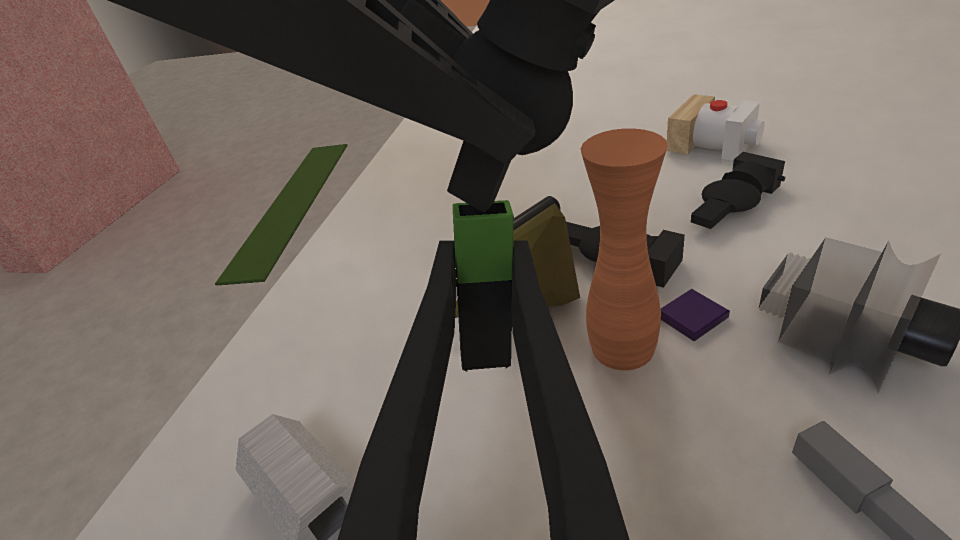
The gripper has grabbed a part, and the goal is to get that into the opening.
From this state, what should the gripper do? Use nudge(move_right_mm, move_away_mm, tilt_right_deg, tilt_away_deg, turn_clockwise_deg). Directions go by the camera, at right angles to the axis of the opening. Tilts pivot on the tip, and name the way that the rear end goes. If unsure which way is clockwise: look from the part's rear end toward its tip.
nudge(3.1, -2.2, -18, 10, -31)

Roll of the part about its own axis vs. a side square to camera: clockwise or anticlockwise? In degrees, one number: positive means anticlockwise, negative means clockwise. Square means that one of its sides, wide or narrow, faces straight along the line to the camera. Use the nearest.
-15

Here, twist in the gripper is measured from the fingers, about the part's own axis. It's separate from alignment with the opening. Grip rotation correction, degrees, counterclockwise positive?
+31°
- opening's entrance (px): (482, 209)
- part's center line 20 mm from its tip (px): (494, 132)
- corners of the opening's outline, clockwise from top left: (458, 205), (504, 202), (507, 213), (459, 216)
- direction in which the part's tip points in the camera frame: [-0.30, 0.68, 0.67]
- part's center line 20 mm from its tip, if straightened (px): (467, 123)
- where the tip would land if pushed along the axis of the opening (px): (470, 205)
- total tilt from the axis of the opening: 21 degrees
